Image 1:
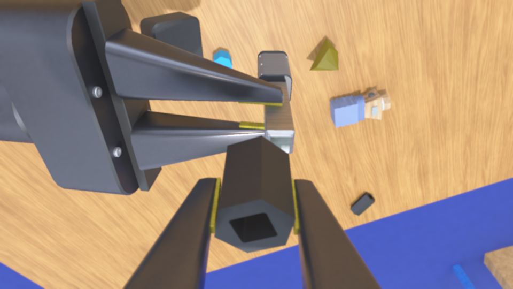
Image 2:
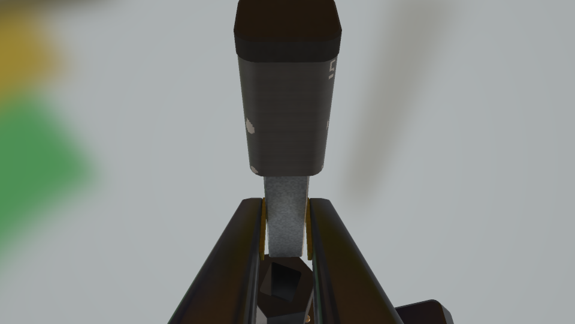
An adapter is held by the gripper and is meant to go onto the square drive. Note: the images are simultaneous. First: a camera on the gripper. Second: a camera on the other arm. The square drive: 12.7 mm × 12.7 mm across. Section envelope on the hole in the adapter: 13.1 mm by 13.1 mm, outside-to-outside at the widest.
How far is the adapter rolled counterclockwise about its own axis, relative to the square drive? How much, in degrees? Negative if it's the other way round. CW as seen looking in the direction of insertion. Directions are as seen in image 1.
21

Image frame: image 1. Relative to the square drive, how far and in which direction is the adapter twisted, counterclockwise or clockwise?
It's twisted 21° counterclockwise.

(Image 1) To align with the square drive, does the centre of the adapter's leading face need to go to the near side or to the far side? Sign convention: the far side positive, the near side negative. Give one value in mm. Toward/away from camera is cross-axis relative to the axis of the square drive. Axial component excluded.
-1.2

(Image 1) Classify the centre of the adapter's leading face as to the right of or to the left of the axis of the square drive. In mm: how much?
10.7 mm left

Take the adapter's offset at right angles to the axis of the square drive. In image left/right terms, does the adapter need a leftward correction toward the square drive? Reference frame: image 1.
No

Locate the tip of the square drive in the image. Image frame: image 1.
[279, 144]

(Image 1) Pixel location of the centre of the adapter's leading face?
[255, 162]

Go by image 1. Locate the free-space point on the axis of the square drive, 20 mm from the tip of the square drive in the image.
[282, 175]

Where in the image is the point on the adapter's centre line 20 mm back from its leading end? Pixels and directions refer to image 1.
[254, 198]

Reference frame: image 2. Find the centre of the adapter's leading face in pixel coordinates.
[281, 281]

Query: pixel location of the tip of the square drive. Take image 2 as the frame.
[285, 244]

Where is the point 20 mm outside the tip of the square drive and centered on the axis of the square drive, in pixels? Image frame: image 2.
[285, 267]

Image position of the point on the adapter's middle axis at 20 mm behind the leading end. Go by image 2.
[279, 301]

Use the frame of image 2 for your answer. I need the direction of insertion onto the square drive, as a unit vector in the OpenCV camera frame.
[0.01, -0.67, -0.75]

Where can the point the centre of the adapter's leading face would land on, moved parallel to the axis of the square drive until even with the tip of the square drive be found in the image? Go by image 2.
[280, 270]

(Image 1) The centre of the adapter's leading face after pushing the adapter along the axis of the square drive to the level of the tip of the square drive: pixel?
[255, 148]

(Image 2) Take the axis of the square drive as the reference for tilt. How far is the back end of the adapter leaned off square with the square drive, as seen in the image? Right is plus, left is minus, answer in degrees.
-2°
